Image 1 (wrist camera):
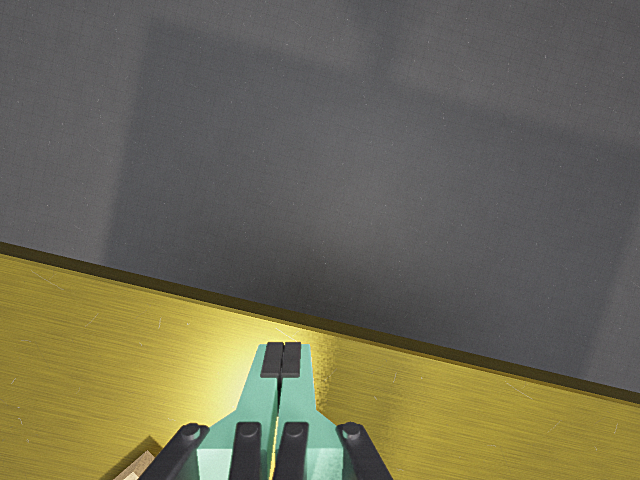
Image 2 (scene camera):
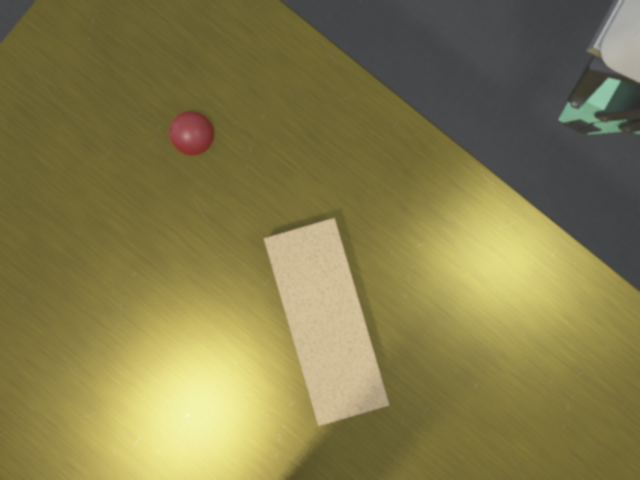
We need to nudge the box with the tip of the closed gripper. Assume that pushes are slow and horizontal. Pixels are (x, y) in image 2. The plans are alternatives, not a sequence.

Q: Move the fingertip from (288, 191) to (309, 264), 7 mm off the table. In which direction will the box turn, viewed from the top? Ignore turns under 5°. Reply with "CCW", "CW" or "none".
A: none

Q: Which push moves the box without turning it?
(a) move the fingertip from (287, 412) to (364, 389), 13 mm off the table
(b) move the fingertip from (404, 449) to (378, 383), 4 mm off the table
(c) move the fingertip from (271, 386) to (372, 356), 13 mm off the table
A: (b)

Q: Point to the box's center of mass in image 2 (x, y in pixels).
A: (326, 319)

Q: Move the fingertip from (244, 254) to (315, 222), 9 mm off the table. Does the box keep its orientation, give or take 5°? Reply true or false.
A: false

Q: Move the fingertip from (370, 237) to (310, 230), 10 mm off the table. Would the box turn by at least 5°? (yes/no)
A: yes

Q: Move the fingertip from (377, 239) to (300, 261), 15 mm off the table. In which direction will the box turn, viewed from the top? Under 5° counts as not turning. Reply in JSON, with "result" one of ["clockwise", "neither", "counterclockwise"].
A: {"result": "counterclockwise"}

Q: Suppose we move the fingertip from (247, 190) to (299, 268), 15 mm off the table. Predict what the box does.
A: It slides along with almost no turn.

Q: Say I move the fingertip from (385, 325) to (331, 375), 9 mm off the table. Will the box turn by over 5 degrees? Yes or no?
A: Yes

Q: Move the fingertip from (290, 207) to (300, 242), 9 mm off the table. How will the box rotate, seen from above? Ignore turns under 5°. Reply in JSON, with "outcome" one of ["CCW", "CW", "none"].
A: {"outcome": "none"}

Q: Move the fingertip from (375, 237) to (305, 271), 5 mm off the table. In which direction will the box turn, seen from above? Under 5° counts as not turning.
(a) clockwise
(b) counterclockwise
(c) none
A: b

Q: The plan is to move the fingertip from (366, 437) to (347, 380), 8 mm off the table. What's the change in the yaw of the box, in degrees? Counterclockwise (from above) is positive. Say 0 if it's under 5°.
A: 0

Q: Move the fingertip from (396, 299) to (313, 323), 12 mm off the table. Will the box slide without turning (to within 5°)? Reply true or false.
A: true
